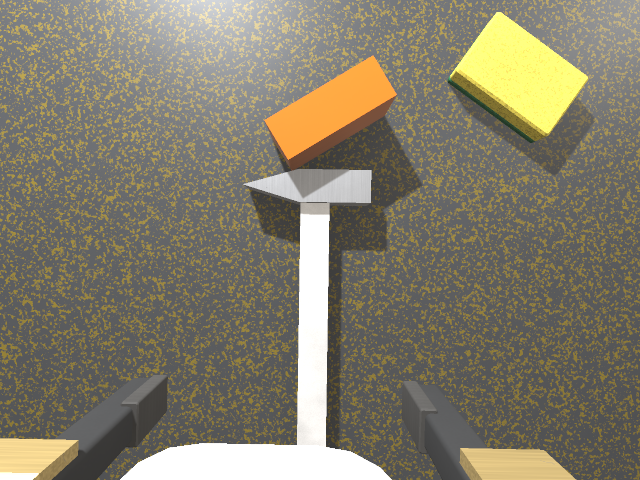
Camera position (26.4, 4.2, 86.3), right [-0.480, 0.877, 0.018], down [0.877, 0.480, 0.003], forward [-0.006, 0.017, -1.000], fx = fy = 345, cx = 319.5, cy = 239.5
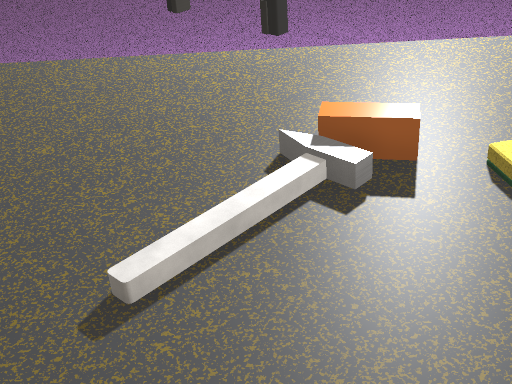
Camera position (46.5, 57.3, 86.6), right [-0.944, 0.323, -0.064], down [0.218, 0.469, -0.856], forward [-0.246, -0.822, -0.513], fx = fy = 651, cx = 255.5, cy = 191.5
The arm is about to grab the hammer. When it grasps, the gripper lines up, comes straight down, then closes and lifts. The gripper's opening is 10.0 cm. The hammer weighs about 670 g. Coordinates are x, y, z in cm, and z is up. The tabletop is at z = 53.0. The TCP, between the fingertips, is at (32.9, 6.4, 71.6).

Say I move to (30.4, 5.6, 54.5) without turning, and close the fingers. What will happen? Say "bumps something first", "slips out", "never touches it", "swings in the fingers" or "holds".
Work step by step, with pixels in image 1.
Open fingertips: (251, 282) and (360, 285)
Their height above the table: 1.5 cm
Way in: clear.
The fingers overlap it by 0.7 cm from their tips.
Width at the pads: 2.6 cm
Once gripped, the pads press on it head-on.
Weight: about 670 g
Center of mass: (318, 207), 7.1 cm horizontally from the middle of where it's gripped
That's more twist than the pads can resist.
Answer: swings in the fingers
